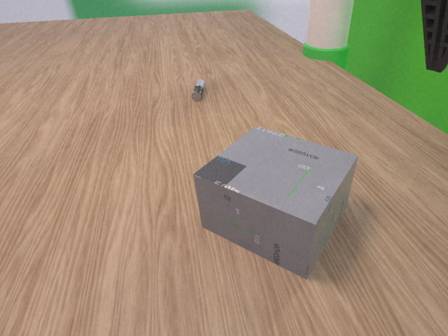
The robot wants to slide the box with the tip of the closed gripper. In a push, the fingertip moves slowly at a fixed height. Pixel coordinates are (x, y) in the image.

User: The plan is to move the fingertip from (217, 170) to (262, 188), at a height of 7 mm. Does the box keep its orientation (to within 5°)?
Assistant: No.
